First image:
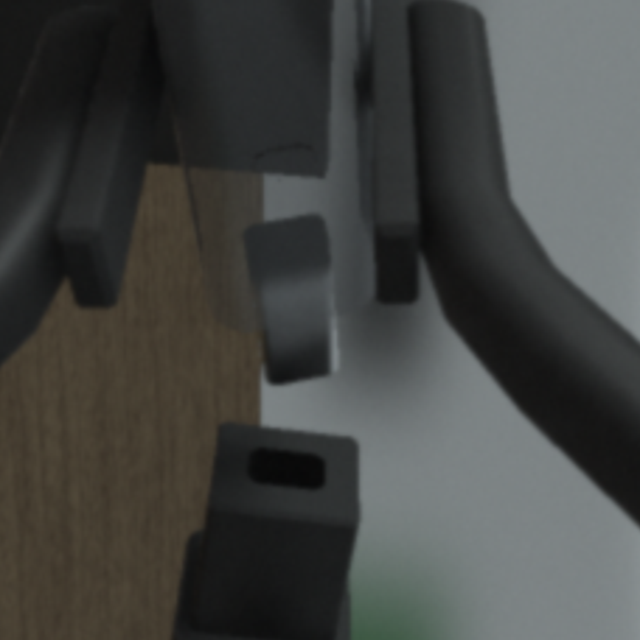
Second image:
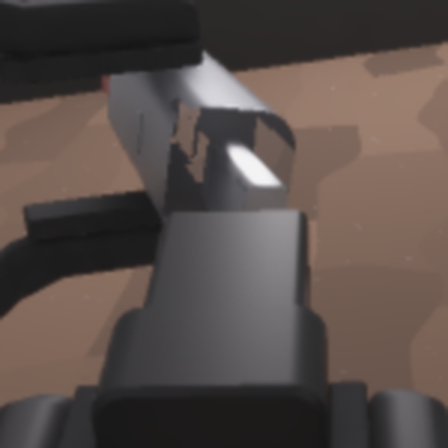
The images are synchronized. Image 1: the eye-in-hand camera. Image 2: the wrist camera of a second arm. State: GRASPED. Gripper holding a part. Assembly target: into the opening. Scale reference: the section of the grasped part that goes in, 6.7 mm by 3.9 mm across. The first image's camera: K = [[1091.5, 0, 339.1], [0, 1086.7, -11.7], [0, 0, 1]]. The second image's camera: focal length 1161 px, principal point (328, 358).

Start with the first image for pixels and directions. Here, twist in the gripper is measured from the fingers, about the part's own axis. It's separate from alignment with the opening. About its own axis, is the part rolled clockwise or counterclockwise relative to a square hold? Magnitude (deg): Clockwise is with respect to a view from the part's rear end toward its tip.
Counterclockwise, 12 deg
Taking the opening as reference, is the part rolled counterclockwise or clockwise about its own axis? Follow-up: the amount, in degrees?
Counterclockwise, 12 deg
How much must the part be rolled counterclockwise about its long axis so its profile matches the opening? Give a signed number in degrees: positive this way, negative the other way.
-12
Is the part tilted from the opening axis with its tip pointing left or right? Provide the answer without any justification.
Right
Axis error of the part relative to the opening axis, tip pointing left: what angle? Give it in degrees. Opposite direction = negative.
-9
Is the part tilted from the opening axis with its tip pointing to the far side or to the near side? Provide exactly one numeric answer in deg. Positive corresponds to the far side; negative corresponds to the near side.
18
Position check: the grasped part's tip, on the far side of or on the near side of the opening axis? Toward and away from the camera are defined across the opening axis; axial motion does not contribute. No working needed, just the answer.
Far side
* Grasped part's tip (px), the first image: (299, 362)
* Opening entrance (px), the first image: (287, 468)
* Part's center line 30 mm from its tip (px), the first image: (272, 117)
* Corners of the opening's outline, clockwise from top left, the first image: (249, 445), (326, 455), (325, 491), (245, 482)
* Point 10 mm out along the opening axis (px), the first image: (302, 379)
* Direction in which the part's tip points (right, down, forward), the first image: [0.04, 0.80, 0.60]
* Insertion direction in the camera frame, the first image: [-0.15, 0.93, 0.34]
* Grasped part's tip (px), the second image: (263, 221)
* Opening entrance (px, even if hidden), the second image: (241, 286)
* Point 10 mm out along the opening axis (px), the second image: (249, 222)
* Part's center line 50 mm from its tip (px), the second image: (168, 104)
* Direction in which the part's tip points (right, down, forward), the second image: [0.28, 0.39, -0.88]
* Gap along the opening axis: 11 mm
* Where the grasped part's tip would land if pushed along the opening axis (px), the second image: (256, 290)
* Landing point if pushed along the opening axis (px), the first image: (283, 458)
